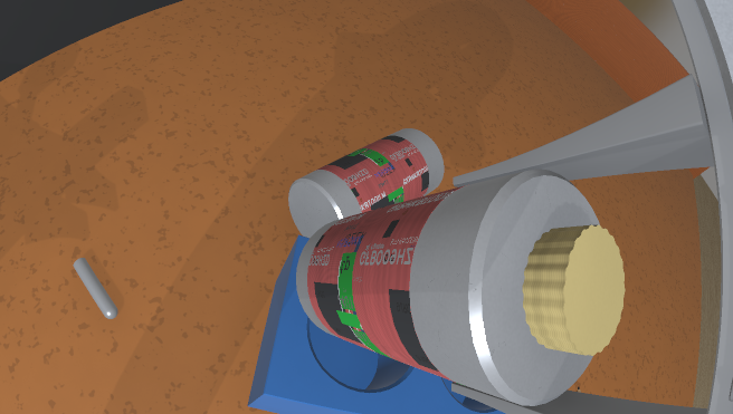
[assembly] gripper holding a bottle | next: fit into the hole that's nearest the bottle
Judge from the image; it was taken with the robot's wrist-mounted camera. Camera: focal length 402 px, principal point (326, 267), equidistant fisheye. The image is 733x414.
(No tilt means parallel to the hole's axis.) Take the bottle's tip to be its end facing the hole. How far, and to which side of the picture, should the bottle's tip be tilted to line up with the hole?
6° to the right
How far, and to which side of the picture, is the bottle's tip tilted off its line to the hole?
6° to the left
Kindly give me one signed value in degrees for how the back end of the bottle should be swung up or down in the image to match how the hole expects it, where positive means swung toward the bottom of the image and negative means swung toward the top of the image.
-23°
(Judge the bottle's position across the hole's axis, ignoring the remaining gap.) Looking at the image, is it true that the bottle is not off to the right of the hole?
Yes
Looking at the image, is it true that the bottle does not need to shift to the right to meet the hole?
No
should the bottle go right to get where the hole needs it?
yes
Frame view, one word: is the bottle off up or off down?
up
